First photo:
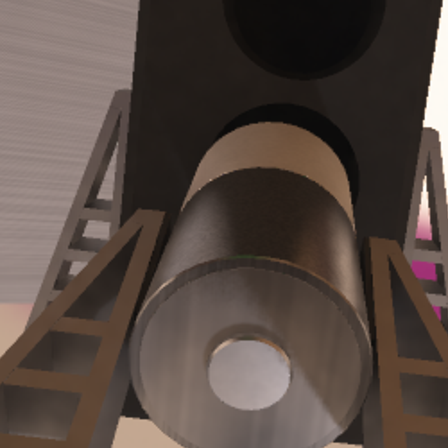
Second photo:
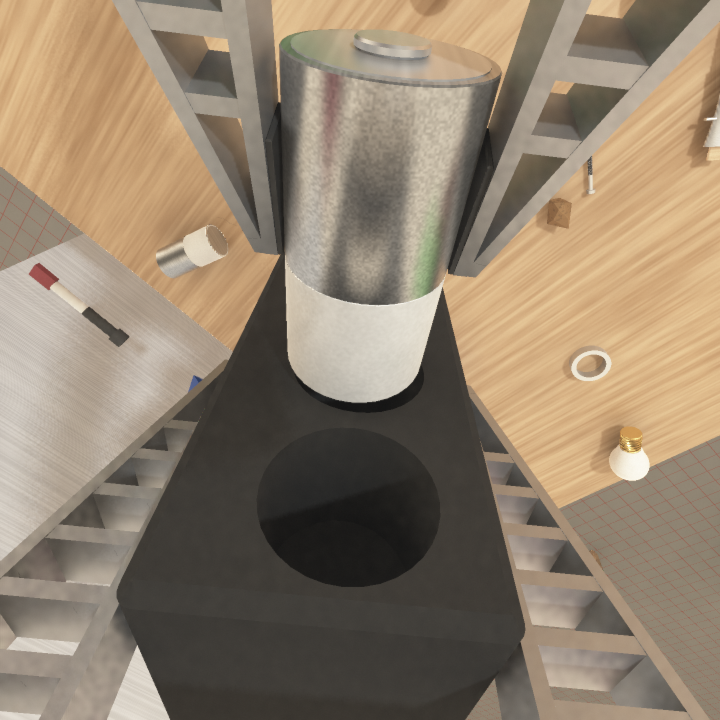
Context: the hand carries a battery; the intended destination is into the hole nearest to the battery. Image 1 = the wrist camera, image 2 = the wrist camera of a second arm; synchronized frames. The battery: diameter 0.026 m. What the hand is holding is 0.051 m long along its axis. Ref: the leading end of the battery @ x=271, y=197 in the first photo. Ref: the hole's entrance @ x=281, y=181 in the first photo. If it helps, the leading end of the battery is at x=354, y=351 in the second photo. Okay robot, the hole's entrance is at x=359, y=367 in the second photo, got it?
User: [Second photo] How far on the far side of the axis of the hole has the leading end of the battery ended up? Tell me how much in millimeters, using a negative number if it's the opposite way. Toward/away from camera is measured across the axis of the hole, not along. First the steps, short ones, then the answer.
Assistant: Leading end at x=354, y=351, hole at x=359, y=367
Gap along the axis ≈ 5.2 mm
Pushed straight in, it lands at x=352, y=371
Its miss has a component of 5.7 px to the near side
Scale that way ≈ 3.01 px/mm
Offset = 5.7 / 3.01 = 1.9 mm
Final answer: -1.9
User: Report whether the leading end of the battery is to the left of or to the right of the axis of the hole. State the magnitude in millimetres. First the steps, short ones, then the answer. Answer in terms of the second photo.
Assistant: Leading end at x=354, y=351, hole at x=359, y=367
Gap along the axis ≈ 5.2 mm
Pushed straight in, it lands at x=352, y=371
Its miss has a component of 6.3 px left
Scale that way ≈ 4.89 px/mm
Offset = 6.3 / 4.89 = 1.3 mm
Final answer: 1.3 mm left
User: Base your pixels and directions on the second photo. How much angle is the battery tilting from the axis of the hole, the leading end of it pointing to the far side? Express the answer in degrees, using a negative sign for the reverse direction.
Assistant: 10
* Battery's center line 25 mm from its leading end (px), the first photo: x=262, y=264
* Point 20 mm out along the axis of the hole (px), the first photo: x=278, y=206
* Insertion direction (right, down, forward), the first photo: [0.01, -0.19, 0.98]
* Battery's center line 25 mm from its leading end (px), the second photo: x=368, y=239
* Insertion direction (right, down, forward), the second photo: [-0.10, 0.82, 0.56]
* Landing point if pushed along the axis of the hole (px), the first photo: x=272, y=191
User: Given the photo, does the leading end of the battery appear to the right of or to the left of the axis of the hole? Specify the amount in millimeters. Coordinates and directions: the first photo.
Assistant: 1.5 mm left
